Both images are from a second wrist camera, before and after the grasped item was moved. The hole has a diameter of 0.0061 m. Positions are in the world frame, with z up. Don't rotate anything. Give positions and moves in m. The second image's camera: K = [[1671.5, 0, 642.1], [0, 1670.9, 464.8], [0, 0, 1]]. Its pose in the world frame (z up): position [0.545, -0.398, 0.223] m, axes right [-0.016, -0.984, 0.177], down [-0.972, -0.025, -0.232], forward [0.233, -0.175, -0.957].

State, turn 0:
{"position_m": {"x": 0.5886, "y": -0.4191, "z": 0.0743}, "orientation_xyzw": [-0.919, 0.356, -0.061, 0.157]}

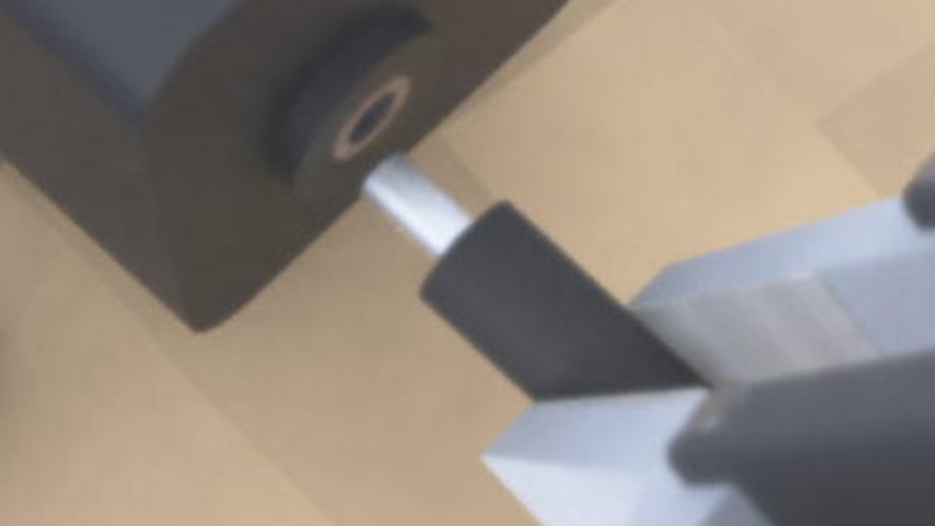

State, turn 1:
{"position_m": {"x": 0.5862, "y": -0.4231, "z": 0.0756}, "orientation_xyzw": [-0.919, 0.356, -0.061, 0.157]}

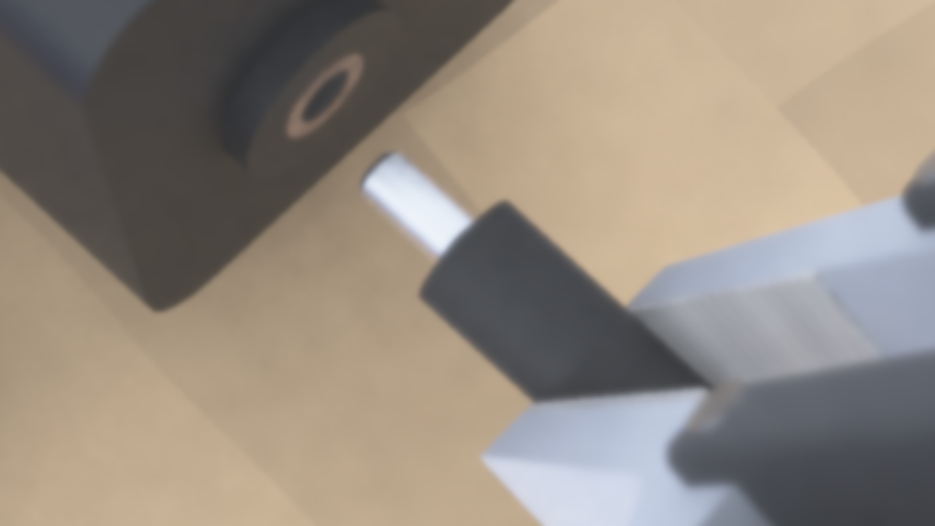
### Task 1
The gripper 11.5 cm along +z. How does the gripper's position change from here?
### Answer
{"x": 0.0000, "y": 0.0000, "z": 0.1150}

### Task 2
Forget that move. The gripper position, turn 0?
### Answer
{"x": 0.5886, "y": -0.4191, "z": 0.0743}

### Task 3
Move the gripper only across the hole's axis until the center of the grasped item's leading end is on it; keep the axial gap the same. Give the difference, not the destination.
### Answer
{"x": 0.0000, "y": 0.0000, "z": 0.0056}

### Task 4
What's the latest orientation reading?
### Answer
[-0.919, 0.356, -0.061, 0.157]
